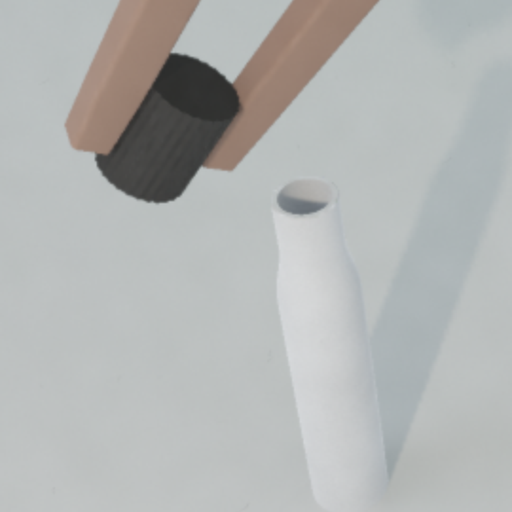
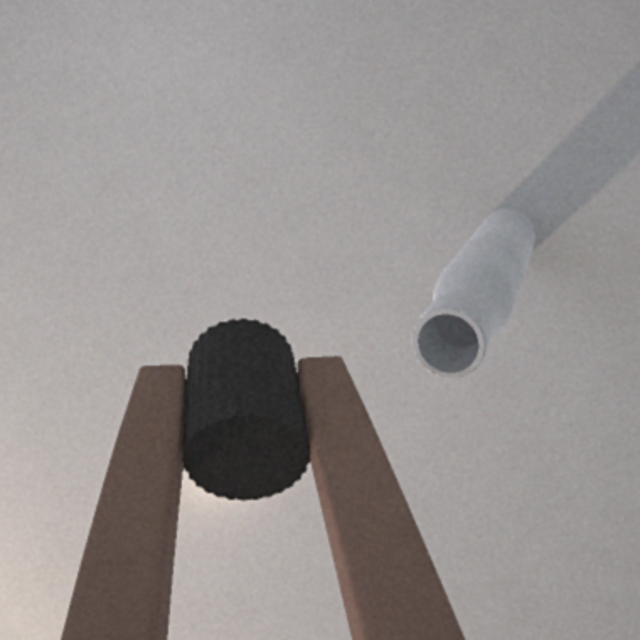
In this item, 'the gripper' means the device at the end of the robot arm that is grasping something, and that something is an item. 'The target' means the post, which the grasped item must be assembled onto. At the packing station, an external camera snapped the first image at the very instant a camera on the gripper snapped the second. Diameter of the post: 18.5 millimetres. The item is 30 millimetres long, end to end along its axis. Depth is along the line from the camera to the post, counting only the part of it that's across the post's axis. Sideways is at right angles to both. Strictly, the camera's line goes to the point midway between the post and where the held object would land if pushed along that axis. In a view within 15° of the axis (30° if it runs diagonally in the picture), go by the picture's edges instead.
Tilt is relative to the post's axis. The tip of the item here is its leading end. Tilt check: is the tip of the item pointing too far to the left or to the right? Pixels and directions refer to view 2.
left

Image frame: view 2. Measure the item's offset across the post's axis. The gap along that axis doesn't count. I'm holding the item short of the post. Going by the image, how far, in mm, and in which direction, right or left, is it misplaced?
40.4 mm, left

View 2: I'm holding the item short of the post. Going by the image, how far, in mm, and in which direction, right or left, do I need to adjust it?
40.4 mm, right

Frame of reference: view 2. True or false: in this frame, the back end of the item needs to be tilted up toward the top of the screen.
True

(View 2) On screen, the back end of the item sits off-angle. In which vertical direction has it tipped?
Down

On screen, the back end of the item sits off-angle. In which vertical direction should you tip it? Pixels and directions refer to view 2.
Up
